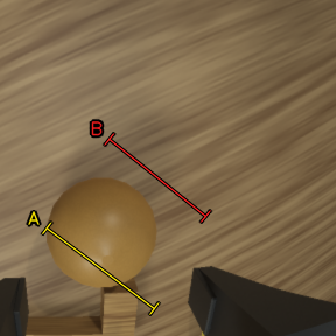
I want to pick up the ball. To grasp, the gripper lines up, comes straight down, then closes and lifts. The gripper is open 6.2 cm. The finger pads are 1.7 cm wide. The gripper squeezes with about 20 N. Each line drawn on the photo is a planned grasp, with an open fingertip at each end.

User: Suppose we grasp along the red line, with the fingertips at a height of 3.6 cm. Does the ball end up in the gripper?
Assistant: No.
